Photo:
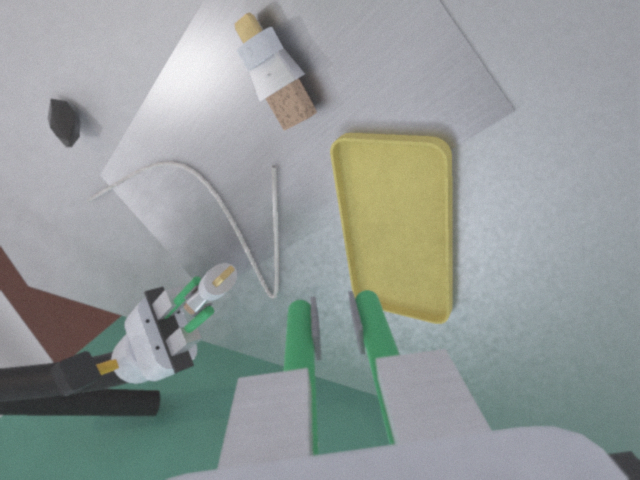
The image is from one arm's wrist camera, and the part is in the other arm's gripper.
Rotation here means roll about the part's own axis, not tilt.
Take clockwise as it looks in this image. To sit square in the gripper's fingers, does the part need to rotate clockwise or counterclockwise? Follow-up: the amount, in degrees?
Clockwise, 25°
